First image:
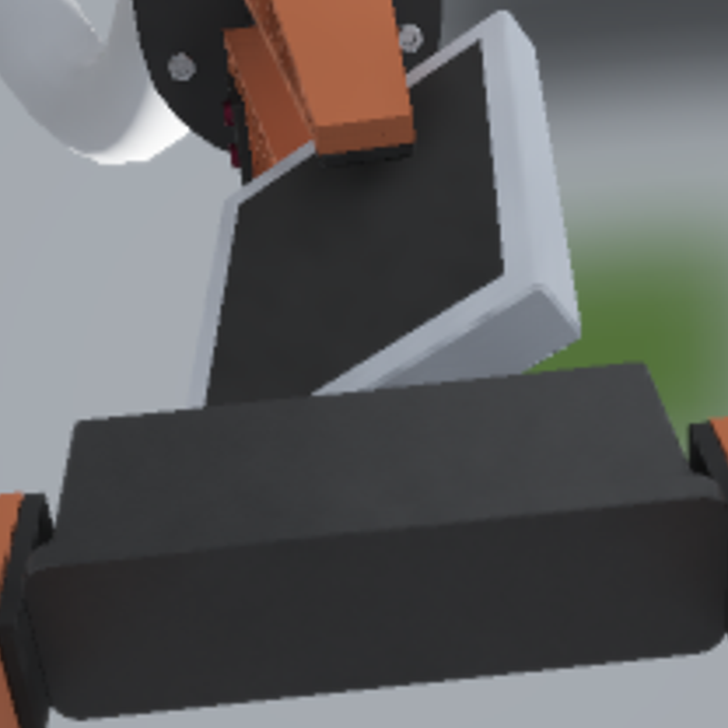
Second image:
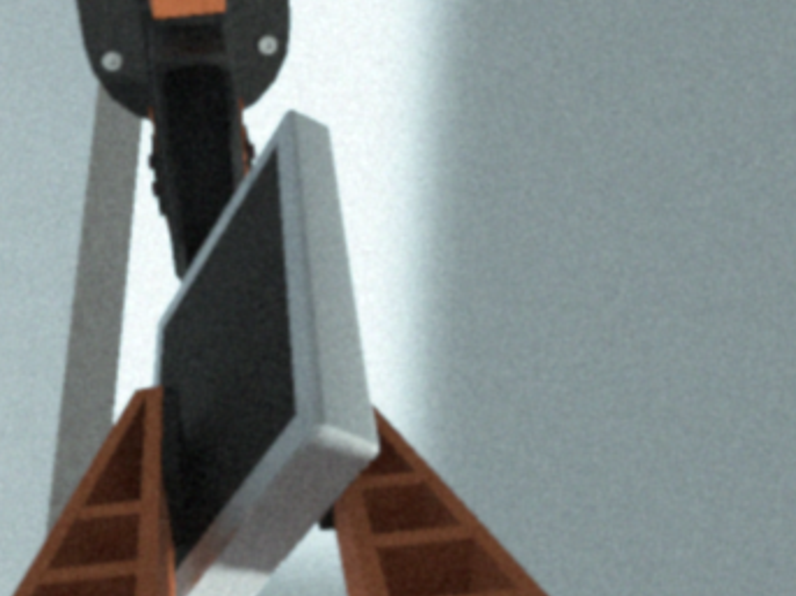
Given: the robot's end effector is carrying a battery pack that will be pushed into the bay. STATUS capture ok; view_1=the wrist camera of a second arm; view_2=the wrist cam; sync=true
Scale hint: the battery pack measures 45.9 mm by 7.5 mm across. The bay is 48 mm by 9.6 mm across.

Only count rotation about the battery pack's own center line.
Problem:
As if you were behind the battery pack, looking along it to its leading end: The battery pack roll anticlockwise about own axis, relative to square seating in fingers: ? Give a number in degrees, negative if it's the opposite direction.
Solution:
-32
